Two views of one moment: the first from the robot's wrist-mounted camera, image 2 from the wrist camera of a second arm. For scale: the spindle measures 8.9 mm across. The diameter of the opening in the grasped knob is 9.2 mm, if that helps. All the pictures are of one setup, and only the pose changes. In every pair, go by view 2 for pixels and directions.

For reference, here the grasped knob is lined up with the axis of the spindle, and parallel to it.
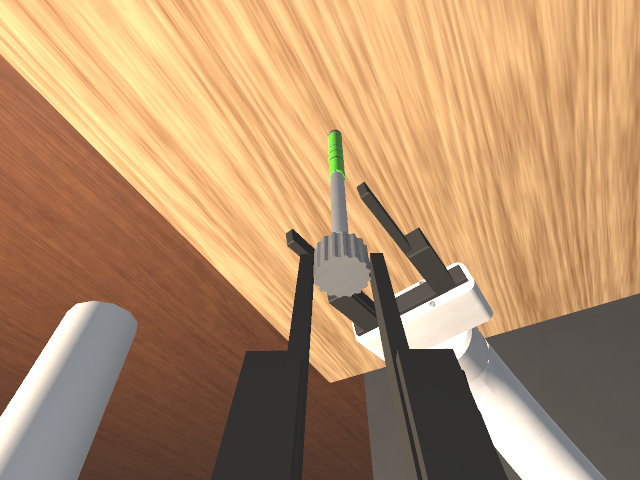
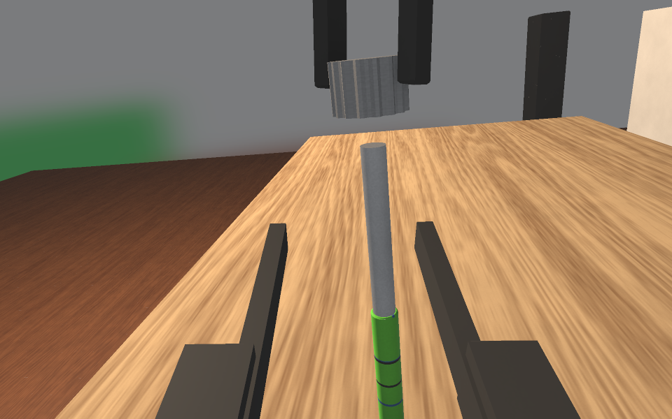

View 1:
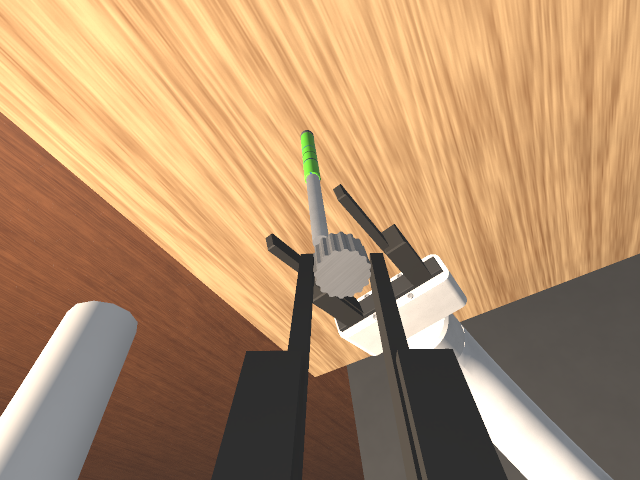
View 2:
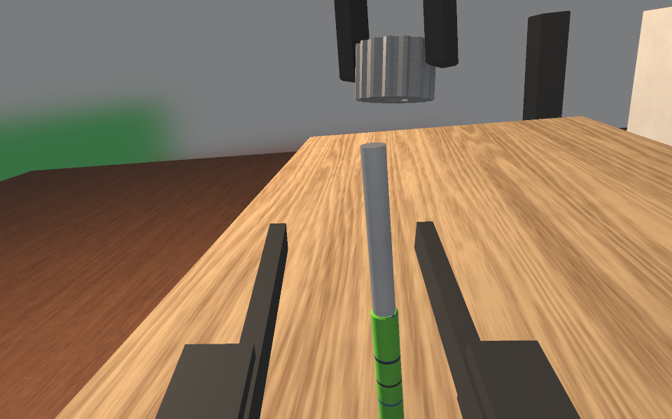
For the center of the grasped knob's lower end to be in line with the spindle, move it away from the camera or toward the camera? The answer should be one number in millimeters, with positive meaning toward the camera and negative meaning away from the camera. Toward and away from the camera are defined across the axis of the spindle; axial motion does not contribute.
-1
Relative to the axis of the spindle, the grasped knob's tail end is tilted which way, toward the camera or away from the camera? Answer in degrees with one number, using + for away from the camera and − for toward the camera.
11
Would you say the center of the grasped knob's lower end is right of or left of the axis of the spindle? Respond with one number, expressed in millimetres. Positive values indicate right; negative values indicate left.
8
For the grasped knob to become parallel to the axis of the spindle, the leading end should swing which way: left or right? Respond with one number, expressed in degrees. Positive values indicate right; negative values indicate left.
5

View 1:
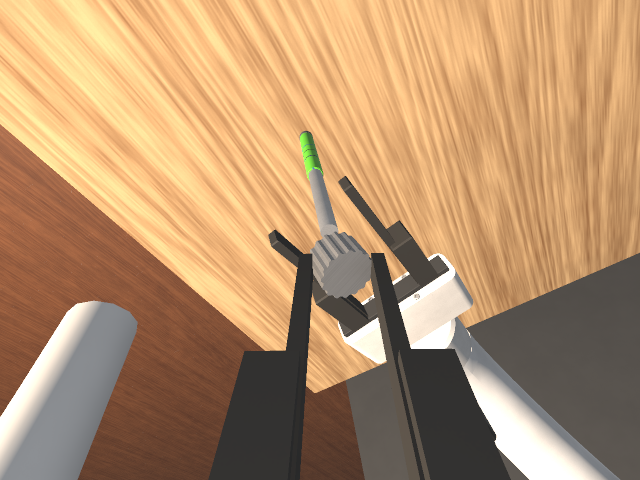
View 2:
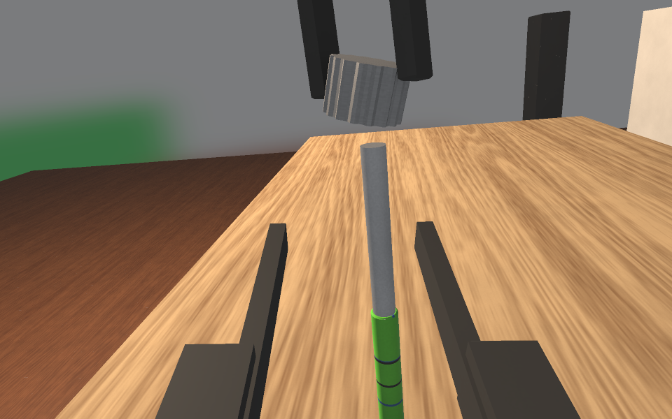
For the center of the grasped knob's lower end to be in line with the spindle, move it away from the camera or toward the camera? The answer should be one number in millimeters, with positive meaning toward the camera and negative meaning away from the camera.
-5
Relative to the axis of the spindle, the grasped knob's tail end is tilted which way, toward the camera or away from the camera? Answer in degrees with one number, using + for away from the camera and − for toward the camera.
-4
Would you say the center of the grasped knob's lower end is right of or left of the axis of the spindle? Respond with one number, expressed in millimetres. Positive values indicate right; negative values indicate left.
-3
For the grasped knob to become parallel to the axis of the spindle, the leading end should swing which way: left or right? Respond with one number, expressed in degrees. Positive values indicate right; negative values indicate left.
14

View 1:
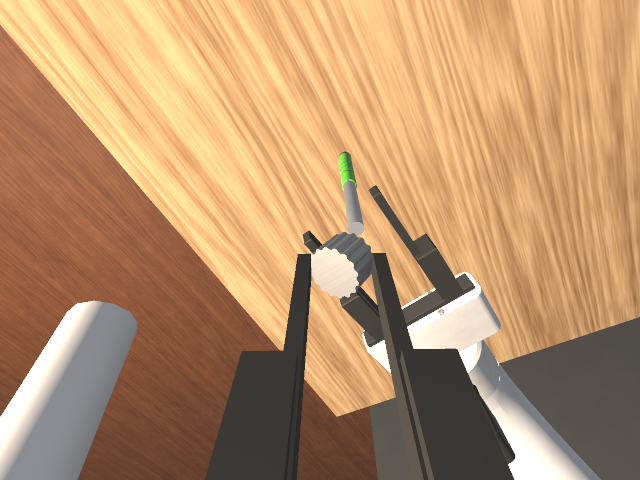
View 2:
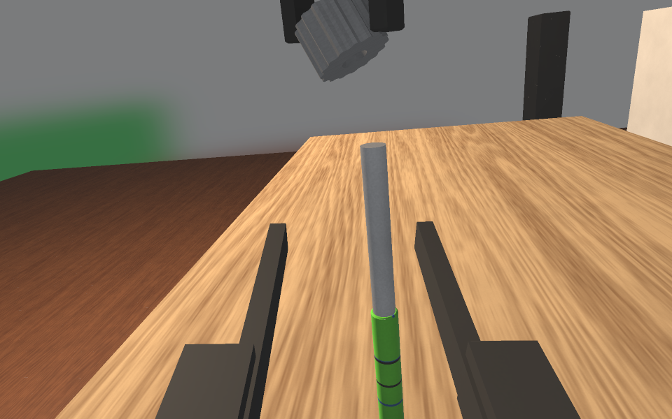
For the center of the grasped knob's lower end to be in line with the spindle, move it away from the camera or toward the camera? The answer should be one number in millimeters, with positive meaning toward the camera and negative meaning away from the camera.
2
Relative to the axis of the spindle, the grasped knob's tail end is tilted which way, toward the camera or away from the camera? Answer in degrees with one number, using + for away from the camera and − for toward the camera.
19
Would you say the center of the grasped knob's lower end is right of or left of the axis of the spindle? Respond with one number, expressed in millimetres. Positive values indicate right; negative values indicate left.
-4
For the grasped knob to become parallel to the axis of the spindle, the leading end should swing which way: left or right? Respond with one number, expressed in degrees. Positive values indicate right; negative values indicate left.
-25

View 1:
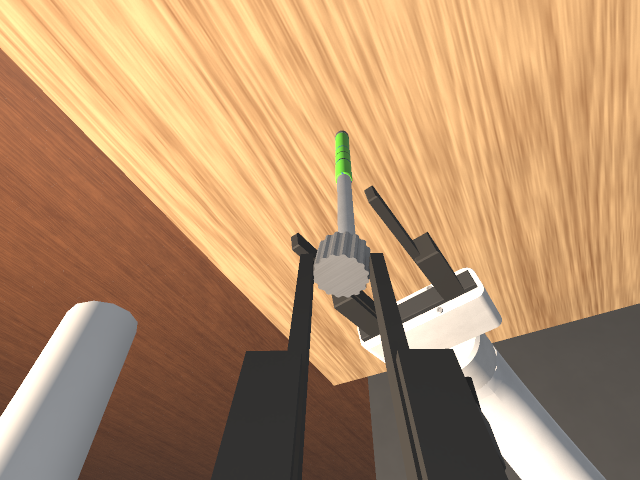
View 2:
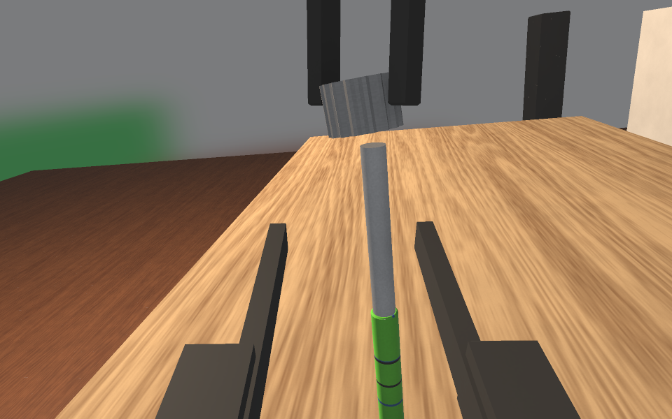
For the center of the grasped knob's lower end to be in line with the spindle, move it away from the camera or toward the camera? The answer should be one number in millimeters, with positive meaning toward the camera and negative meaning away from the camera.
0
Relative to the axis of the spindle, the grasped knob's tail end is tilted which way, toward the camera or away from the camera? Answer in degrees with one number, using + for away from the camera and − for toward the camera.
5
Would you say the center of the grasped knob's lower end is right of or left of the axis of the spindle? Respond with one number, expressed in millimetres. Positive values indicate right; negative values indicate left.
-2
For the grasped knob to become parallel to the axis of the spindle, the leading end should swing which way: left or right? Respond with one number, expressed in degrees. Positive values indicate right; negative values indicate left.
-5
